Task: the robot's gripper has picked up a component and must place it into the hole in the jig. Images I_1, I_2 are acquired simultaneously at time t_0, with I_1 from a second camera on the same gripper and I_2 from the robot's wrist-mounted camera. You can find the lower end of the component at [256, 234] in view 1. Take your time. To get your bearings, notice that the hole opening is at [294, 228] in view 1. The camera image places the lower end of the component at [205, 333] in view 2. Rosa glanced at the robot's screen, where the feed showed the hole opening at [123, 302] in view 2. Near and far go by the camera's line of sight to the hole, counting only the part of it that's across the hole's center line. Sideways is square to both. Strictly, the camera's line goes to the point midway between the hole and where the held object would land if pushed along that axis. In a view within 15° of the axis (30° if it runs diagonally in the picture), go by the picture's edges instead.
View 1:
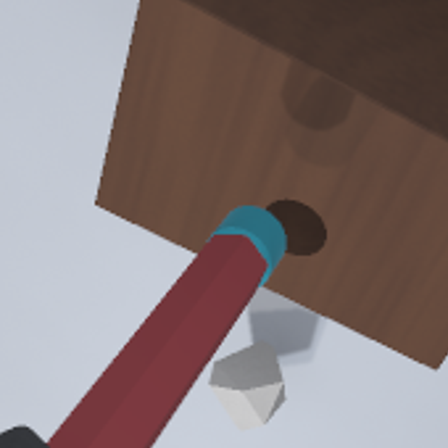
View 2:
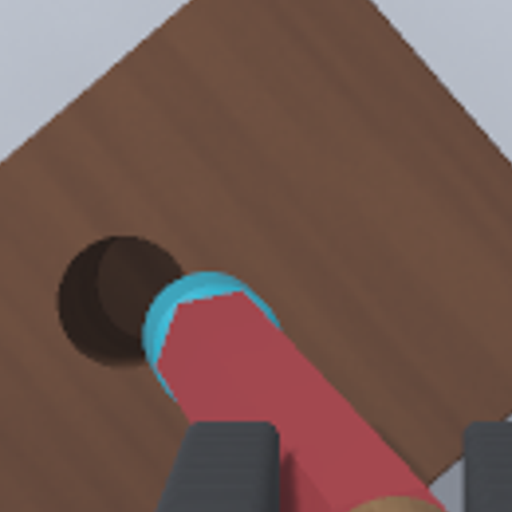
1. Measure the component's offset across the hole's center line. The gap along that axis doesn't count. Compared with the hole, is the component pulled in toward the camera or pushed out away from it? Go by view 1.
Pulled in
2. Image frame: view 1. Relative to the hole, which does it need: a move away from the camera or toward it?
away
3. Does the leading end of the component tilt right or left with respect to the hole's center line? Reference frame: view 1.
Right
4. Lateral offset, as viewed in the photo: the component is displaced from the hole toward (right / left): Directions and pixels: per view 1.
Left
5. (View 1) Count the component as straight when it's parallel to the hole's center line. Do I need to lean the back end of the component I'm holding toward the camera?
No.
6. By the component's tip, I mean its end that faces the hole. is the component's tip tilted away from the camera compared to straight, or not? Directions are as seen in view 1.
yes
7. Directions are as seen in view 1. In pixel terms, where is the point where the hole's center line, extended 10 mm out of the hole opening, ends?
[274, 269]
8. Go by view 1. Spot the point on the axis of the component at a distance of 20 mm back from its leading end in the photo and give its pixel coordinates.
[205, 303]
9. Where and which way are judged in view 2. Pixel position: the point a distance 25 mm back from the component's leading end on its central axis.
[251, 392]
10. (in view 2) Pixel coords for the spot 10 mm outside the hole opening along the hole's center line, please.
[112, 309]
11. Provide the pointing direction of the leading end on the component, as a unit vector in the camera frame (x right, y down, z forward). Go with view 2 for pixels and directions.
[-0.18, -0.08, 0.98]
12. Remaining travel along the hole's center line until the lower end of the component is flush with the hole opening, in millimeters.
11.1 mm
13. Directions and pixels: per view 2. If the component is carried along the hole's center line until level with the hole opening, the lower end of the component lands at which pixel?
[213, 324]
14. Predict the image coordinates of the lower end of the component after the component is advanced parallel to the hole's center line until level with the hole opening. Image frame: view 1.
[280, 187]
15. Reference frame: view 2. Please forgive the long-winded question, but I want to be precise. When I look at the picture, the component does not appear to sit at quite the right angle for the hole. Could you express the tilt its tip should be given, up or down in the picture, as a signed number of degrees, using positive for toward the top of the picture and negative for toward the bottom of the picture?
-5°
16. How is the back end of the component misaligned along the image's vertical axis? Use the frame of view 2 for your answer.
Tilted down
